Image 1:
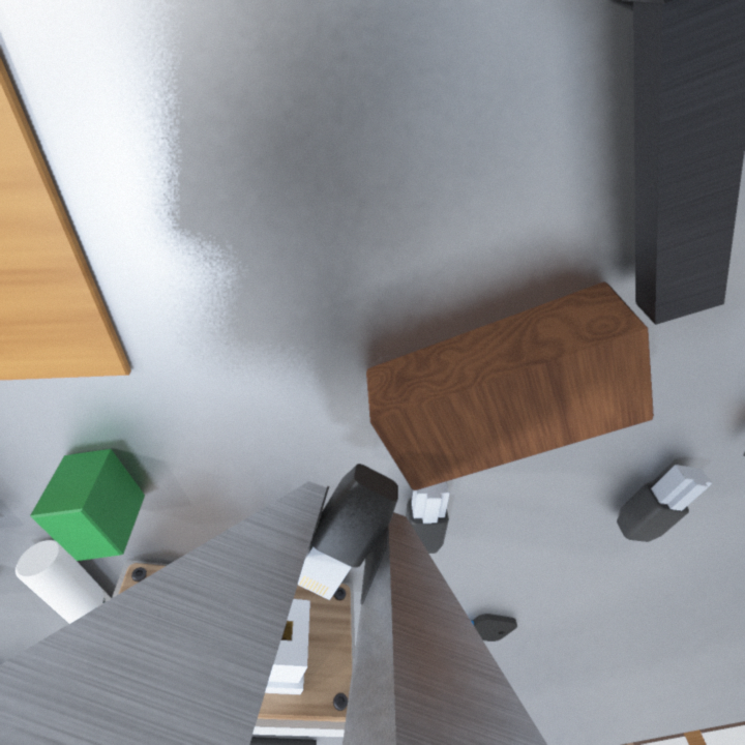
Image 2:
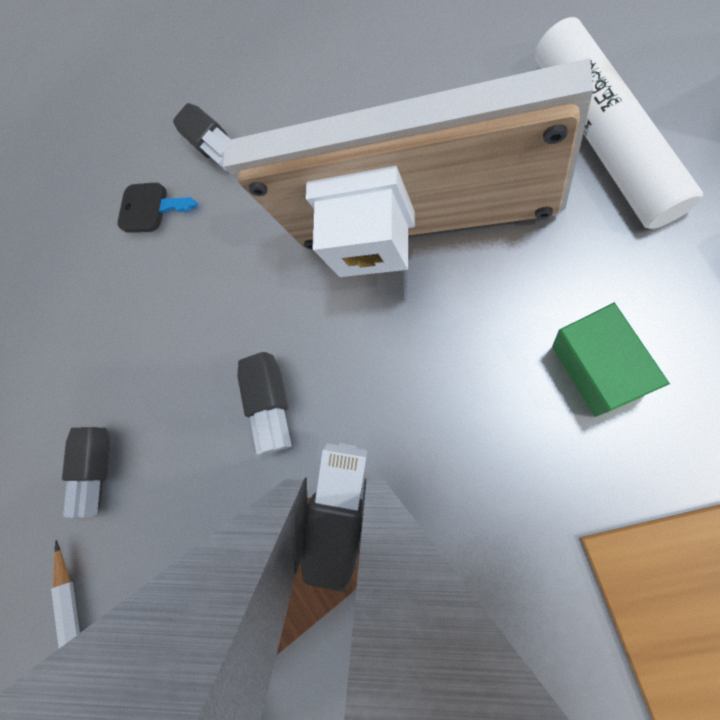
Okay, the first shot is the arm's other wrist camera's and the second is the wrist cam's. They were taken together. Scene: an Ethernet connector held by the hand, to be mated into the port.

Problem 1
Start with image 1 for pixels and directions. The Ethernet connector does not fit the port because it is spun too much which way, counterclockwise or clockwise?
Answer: clockwise

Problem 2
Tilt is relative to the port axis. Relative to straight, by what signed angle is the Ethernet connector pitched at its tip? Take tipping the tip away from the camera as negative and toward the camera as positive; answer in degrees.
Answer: +19°

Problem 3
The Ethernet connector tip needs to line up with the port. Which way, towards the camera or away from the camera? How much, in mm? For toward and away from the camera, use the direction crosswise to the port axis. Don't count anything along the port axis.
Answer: away, 10.4 mm

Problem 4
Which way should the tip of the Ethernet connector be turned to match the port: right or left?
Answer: Right

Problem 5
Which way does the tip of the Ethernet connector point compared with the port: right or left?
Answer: Left
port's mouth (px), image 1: [276, 629]
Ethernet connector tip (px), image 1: [312, 582]
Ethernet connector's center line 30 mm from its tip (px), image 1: [362, 503]
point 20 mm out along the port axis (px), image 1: [286, 605]
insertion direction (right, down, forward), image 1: [-0.28, 0.75, 0.60]
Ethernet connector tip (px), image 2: [345, 450]
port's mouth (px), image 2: [362, 260]
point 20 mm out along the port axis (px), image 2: [362, 320]
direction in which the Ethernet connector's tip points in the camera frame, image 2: [0.15, -0.98, -0.13]
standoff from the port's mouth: 59.3 mm
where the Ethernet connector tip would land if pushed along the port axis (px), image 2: [348, 245]
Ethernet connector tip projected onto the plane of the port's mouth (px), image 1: [275, 663]
